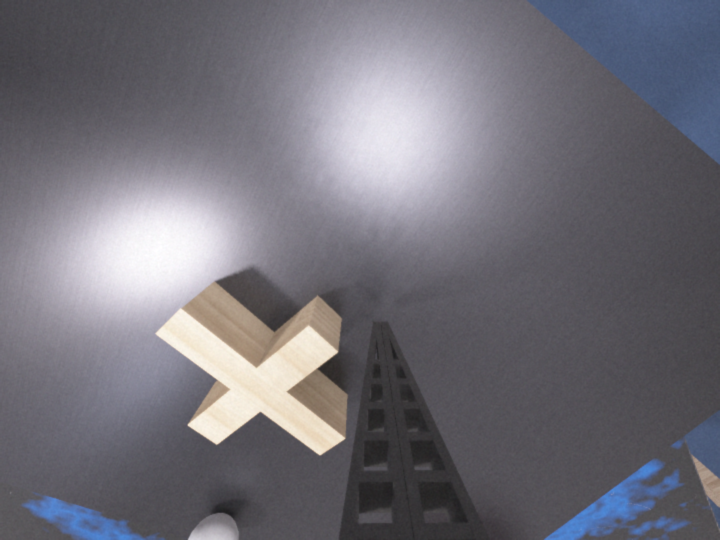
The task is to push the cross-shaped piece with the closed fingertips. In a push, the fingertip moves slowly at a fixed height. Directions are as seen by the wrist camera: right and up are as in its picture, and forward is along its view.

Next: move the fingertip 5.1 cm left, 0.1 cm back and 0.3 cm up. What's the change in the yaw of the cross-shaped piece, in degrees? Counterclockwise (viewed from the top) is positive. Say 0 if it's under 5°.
29

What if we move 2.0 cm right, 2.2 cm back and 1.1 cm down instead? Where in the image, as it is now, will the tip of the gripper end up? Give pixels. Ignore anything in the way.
(436, 366)

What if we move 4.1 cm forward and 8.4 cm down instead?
(375, 450)

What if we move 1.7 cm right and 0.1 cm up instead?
(416, 323)

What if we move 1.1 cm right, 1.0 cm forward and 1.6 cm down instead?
(400, 353)
